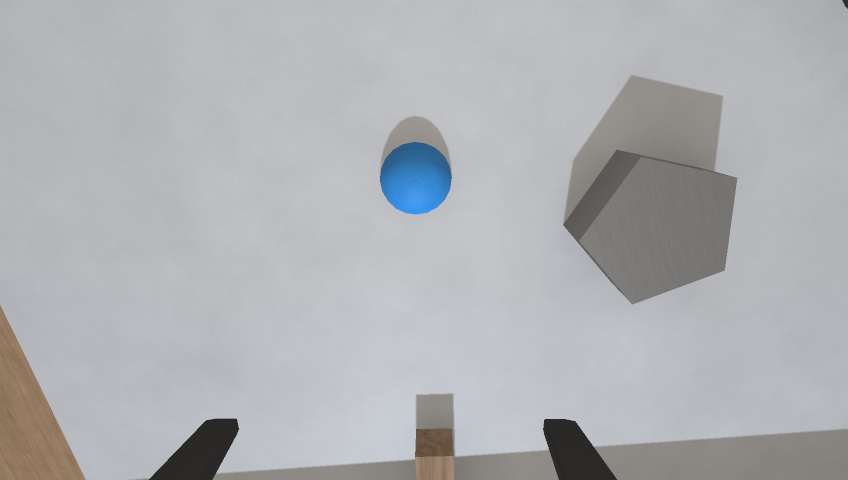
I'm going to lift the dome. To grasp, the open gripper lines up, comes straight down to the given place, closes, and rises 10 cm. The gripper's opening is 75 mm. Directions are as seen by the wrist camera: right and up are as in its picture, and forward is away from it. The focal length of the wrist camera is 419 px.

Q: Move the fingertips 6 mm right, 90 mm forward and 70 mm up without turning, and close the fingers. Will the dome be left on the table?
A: Yes.
